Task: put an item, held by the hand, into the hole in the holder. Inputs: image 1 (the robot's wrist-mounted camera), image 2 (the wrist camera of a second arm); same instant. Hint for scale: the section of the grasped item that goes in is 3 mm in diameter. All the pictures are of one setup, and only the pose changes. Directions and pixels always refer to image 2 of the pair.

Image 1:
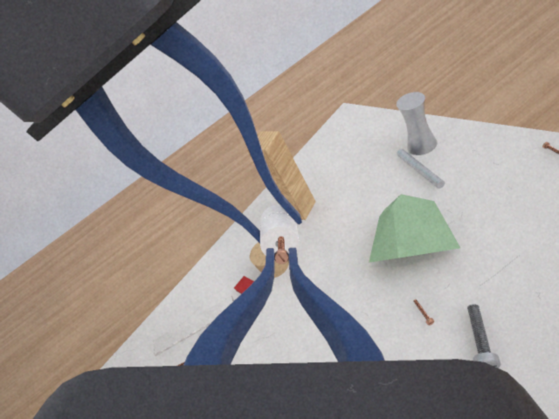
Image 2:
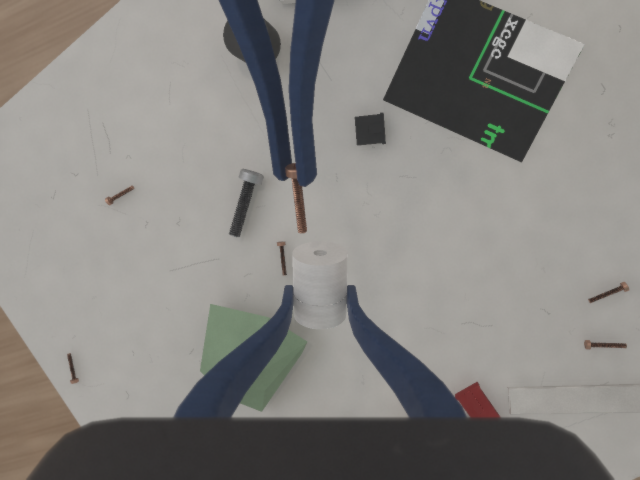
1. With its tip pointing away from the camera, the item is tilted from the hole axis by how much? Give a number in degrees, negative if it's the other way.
9

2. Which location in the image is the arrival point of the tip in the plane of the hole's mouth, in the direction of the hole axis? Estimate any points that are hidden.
[303, 262]

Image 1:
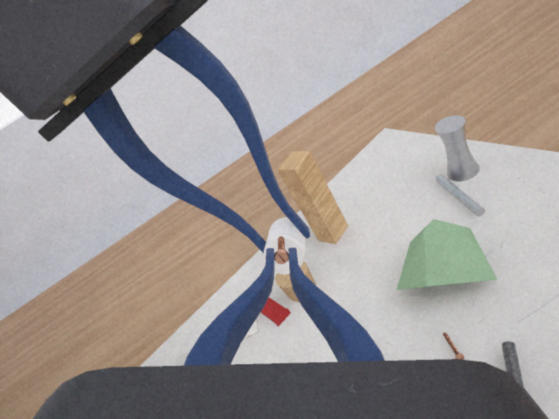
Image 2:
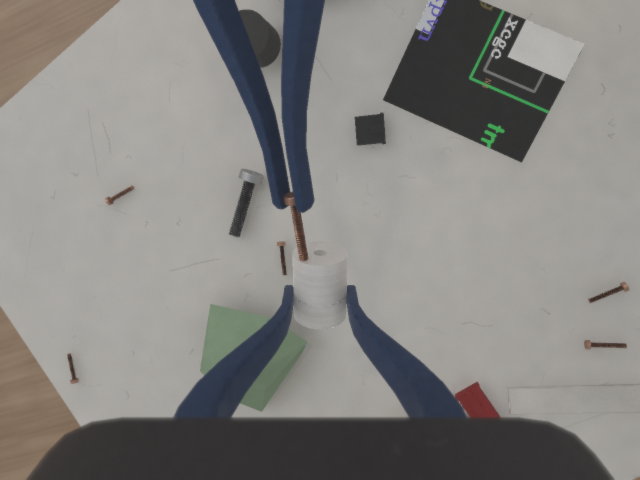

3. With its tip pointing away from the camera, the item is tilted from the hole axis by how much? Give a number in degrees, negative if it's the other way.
1

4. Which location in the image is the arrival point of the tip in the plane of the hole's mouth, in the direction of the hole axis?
[304, 264]

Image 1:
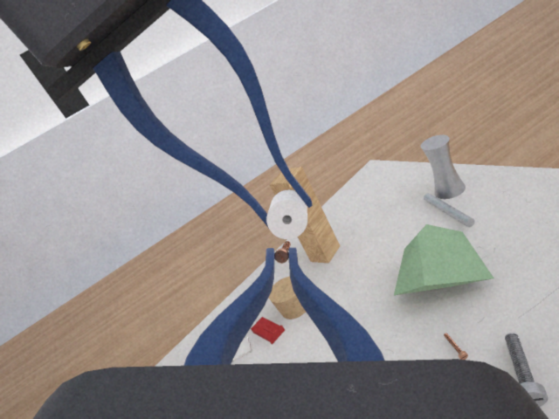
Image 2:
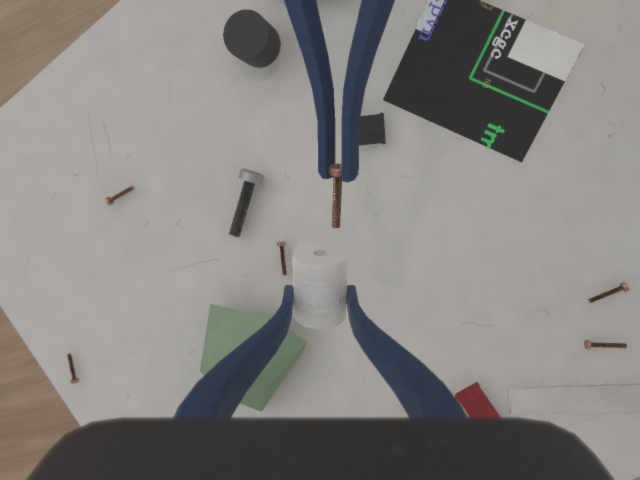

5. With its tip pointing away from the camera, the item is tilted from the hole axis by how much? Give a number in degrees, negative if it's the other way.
6

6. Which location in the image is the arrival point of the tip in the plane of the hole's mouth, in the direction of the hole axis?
[335, 242]

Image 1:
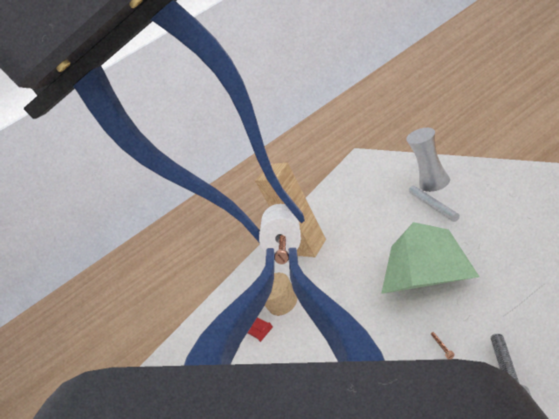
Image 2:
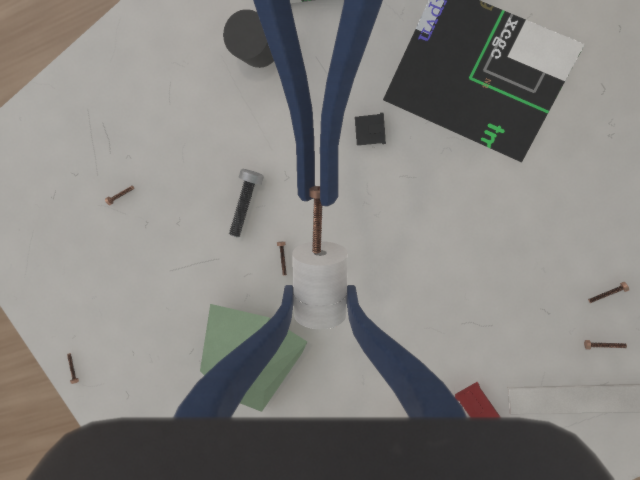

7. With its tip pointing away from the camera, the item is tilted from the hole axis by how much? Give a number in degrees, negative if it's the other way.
0

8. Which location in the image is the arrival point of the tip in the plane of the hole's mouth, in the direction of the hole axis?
[316, 252]

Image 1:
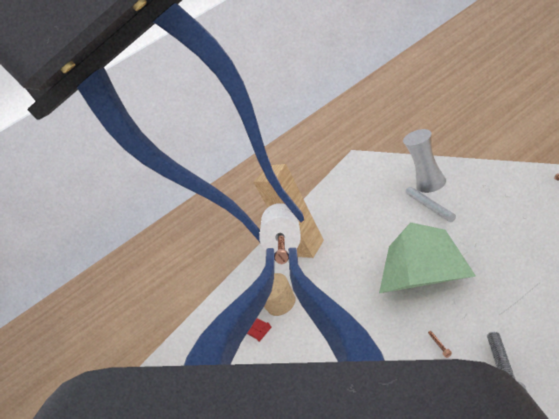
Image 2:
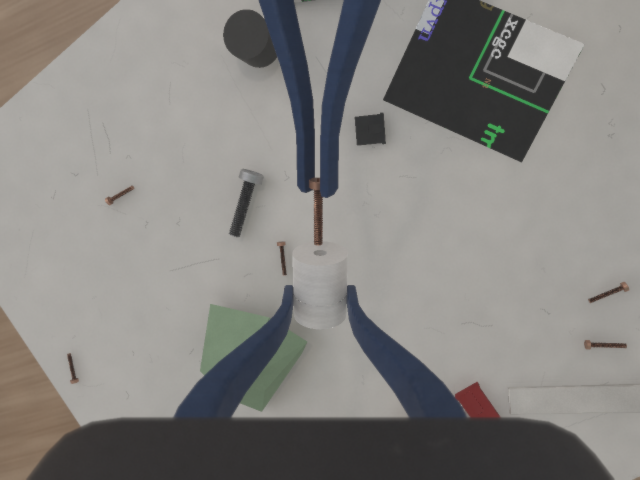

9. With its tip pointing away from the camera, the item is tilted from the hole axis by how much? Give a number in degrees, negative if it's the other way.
0

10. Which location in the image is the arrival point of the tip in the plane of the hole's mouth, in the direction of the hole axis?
[318, 252]
